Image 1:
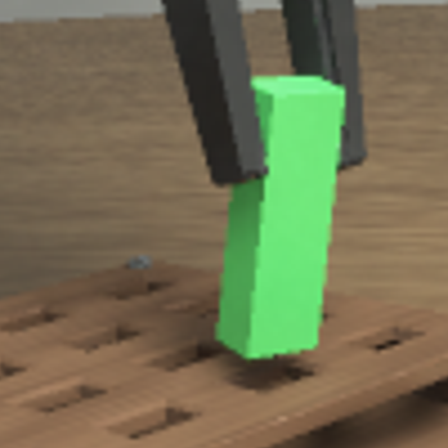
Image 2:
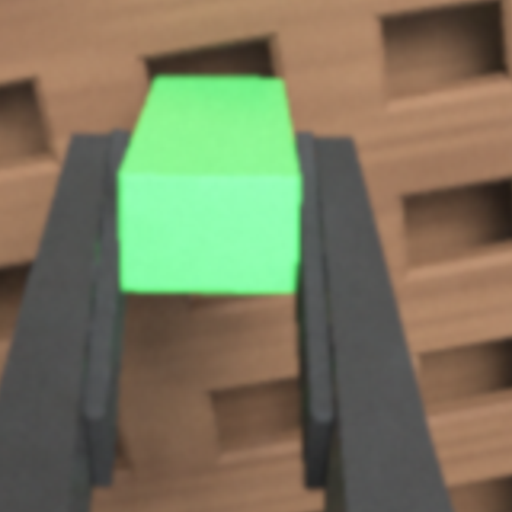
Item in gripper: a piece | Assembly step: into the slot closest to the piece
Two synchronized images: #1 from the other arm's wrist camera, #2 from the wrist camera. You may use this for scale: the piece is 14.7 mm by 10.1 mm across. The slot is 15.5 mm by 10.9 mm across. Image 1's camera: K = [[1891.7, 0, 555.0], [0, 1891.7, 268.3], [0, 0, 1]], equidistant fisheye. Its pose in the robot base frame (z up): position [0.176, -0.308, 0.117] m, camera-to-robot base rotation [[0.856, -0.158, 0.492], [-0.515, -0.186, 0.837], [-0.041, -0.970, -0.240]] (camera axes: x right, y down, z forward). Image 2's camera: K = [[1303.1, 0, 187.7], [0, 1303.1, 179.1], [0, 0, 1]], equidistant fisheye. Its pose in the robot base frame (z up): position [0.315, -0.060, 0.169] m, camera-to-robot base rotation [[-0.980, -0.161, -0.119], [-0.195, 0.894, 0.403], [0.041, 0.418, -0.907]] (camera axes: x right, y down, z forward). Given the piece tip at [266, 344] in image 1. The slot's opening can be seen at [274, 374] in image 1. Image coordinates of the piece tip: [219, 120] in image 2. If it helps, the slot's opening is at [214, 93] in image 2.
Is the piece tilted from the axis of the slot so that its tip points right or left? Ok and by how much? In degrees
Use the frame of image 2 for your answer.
3 degrees right

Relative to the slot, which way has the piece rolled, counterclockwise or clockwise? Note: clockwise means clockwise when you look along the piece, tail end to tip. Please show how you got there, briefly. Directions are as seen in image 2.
Across its tip, its midline runs from [156, 119] to [281, 121]
Matched to the slot, that would run from [157, 130] to [280, 110]
So it's rolled about 10° clockwise
Answer: Clockwise

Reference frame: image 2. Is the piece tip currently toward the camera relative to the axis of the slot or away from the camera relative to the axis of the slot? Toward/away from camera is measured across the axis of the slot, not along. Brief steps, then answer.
Image 2: tip at [219, 120], slot at [214, 93]
Image 1: tip at [266, 344], slot at [274, 374]
Let g be the gap along the axis, d the offset away from image 2's camera, and s the offset to the right in image 2
s ≈ 0.0 mm
In image 2 it looks 3.2 mm out along the axis: 0.36 g + 0.93 d = 3.2
In image 1 it looks 5.3 mm out along the axis: 0.96 g + 0.21 d - 0.19 s = 5.3
Solving: g = 5.2 mm, d = 1.4 mm
Answer: Away

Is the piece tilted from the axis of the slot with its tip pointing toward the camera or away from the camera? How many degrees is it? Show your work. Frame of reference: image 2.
Tip at [219, 120]
30 mm back along its center line: [213, 182]
If it were straight, that would be at [238, 236]
The difference has a component of 54.2 px toward the camera
At about 9.27 px/mm, that's 54.2 / 9.27 = 5.8 mm
Its tail end leans asin(5.8 / 30) = 11° that way, so its tip points away from the camera
Answer: 11 degrees away
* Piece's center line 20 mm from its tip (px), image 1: [277, 238]
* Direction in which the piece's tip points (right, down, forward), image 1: [-0.14, 0.94, 0.32]
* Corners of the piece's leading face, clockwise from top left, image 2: [156, 77], [281, 79], [280, 162], [157, 160]
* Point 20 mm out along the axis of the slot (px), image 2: [225, 160]
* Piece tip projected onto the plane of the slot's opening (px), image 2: [216, 103]
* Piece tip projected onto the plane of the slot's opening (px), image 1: [269, 373]

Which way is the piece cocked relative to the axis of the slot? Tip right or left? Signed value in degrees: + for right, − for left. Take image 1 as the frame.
-10

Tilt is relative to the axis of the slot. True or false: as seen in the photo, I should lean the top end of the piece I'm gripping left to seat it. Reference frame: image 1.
True

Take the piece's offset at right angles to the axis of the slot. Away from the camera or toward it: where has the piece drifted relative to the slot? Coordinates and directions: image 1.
Away from it

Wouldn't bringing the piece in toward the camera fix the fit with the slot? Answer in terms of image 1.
Yes
